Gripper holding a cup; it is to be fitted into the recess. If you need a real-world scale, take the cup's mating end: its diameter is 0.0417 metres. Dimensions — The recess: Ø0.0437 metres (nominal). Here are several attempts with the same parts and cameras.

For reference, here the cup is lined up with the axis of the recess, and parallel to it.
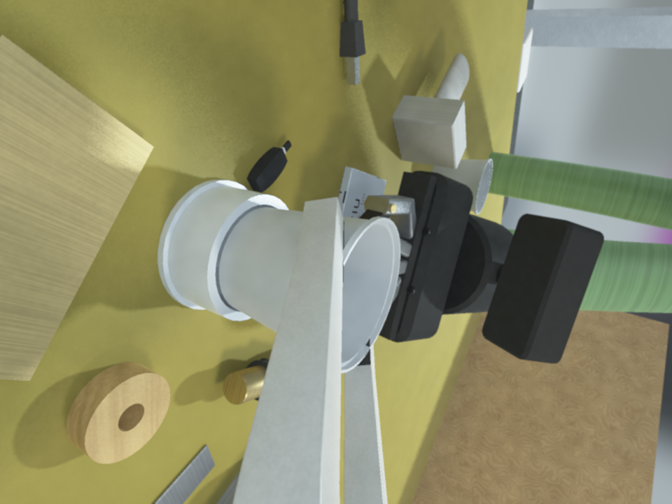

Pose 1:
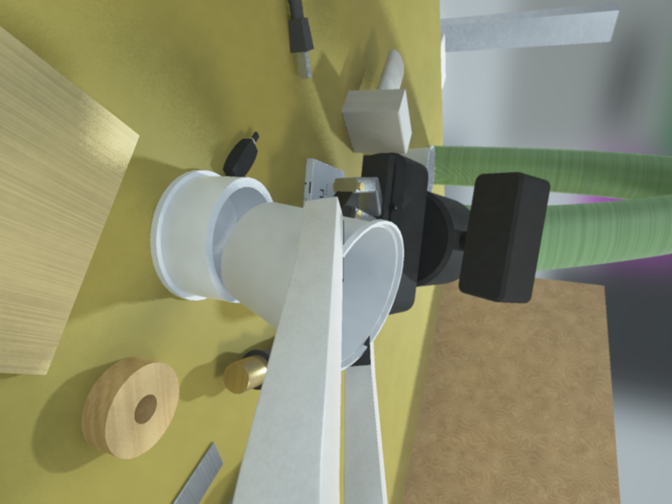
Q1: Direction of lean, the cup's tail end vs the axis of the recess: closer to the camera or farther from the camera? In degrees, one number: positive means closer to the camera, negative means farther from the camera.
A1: 10
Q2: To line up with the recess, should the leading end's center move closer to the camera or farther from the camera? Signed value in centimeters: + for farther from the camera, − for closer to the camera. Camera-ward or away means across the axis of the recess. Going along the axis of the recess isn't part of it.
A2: 0.09
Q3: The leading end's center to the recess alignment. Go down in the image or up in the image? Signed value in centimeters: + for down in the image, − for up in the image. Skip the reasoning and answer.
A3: -0.41
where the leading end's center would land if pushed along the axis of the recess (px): (244, 250)
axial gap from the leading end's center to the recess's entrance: 0.86 cm

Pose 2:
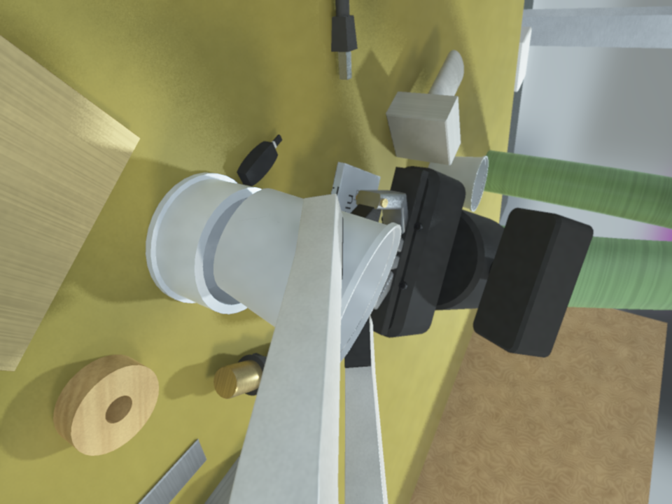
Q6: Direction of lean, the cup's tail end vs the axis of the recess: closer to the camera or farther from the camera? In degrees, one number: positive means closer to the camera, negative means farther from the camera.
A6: -12
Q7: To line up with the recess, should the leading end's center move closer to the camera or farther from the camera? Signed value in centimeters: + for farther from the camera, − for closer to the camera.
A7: 0.68
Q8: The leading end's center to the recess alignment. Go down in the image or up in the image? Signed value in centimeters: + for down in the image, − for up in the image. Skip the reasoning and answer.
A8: 0.48
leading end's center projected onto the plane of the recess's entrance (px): (238, 236)
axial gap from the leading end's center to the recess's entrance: 0.62 cm

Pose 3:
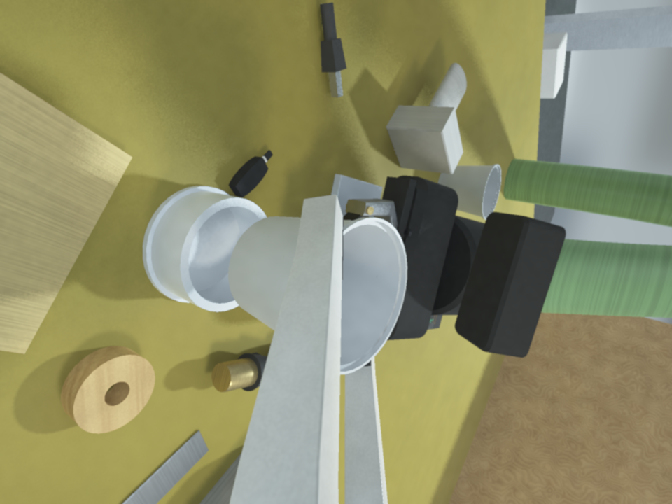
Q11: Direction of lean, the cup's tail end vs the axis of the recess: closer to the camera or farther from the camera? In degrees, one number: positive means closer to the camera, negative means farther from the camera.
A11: 6
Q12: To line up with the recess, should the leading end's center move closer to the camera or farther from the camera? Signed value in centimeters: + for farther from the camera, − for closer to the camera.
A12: -0.22
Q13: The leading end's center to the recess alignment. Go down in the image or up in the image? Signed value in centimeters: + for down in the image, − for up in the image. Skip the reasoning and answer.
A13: 0.11
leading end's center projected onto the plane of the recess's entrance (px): (236, 254)
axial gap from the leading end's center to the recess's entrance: 2.17 cm

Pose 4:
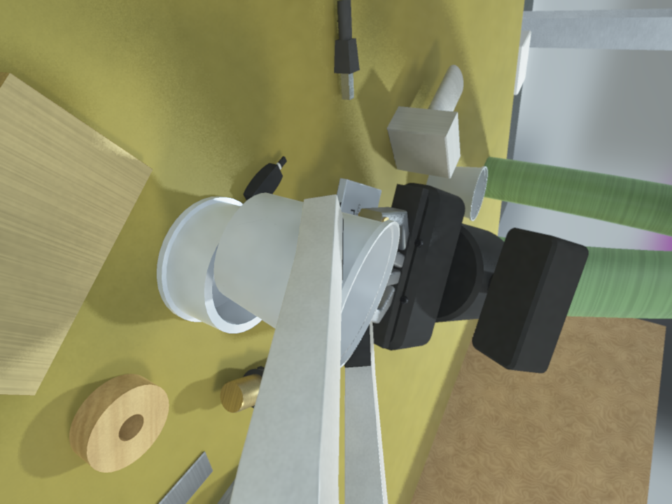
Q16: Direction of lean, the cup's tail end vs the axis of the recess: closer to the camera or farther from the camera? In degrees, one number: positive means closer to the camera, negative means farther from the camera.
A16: -10
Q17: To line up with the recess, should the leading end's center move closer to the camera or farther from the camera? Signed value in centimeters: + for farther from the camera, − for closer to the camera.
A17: 1.30
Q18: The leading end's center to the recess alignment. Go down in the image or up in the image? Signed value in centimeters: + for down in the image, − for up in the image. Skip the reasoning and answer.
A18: 1.02
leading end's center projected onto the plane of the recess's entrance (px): (241, 242)
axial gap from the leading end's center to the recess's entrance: 0.50 cm
